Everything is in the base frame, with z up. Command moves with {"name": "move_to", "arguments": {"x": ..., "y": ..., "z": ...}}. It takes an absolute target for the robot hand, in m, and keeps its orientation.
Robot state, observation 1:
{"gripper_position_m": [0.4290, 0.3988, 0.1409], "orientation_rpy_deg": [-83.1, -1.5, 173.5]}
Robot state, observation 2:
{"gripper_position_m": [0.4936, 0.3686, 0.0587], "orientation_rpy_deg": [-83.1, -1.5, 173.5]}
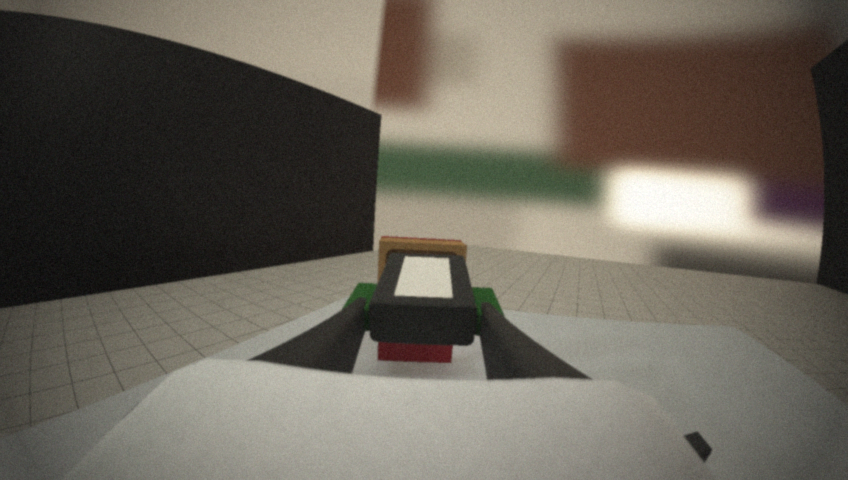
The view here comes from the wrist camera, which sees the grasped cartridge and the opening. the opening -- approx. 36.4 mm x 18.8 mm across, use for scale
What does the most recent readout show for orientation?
[-83.1, -1.5, 173.5]
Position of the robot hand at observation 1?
[0.4290, 0.3988, 0.1409]
